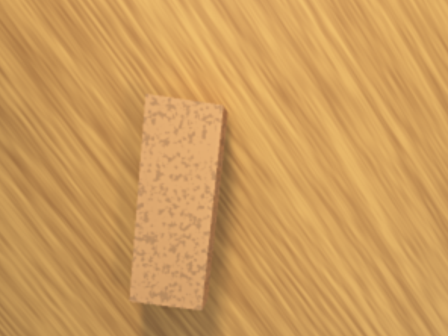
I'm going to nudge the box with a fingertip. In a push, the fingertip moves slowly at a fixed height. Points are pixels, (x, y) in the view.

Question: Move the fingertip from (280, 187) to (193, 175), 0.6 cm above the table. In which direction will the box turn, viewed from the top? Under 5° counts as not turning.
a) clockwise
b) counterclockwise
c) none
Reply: b
